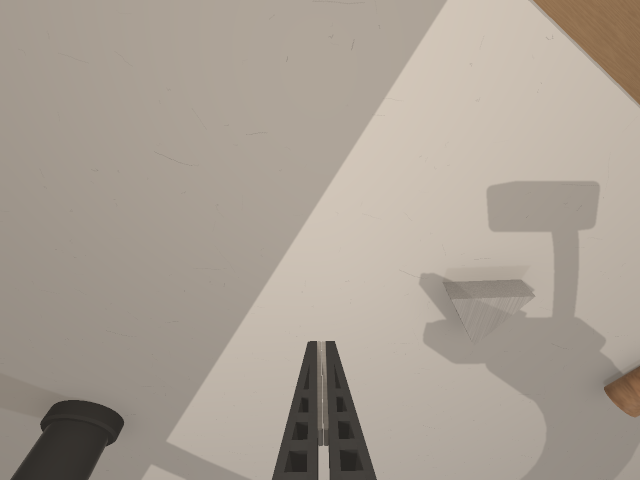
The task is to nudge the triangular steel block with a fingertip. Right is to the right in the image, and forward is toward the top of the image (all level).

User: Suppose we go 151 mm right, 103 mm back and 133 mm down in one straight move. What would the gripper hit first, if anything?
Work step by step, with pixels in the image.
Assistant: Path of the gripper's tip: [321, 350] to [476, 295]
Height above the table: 129 mm to -4 mm
After 183 mm, a finger hits the triangular steel block at [459, 304].
Answer: The triangular steel block
